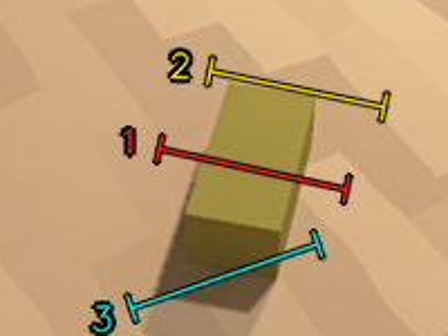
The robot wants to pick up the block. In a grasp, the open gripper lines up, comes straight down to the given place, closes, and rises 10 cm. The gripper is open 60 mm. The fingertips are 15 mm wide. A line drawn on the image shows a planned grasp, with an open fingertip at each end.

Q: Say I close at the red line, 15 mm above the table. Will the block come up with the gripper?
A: Yes
